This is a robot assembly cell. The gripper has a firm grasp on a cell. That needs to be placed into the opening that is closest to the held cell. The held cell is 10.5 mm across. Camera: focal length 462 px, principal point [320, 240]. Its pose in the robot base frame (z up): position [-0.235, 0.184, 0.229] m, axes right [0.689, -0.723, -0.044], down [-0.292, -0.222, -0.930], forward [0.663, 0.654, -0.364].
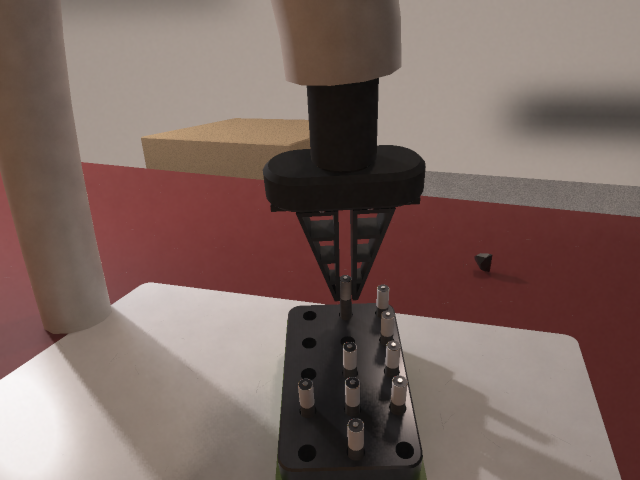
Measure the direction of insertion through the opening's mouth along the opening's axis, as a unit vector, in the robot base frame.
[0.17, 0.16, -0.97]
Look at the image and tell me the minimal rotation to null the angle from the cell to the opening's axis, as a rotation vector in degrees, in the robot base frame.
[0, 0, 0]
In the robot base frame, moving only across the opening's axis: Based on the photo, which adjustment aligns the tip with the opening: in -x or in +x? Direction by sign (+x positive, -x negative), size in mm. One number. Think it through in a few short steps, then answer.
Move right ≈ -0.1 mm, along [0.66, -0.75, -0.01]
Move away from the camera ≈ 2.6 mm, along [0.73, 0.64, 0.23]
x: -0.1 × 0.66 + 2.6 × 0.73 = 1.8 mm
=> 1.8
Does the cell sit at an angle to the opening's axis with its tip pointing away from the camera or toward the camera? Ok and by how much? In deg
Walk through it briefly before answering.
If it were straight, the cell would be seen about 46° from end-on
It's seen about 46° from end-on
Its back end leans 46 - 46 = 0°
=> 0°
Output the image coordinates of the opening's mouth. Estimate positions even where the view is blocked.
[345, 314]
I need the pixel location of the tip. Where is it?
[345, 316]
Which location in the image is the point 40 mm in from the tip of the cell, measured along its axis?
[345, 282]
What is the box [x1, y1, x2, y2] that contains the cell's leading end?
[340, 312, 351, 320]
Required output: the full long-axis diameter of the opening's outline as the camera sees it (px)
14 px
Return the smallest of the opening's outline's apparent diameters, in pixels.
10 px
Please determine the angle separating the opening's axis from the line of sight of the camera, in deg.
46°
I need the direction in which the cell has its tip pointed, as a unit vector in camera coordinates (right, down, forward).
[0.04, 0.82, 0.57]
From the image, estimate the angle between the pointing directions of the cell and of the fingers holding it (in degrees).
0°
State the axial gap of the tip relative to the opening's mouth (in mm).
0.2 mm
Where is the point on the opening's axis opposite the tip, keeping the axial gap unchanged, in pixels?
[345, 314]
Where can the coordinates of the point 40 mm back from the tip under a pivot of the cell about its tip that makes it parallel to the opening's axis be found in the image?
[345, 282]
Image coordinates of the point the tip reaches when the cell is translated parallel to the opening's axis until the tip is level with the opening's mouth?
[345, 316]
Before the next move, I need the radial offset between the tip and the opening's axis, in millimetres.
2.6 mm
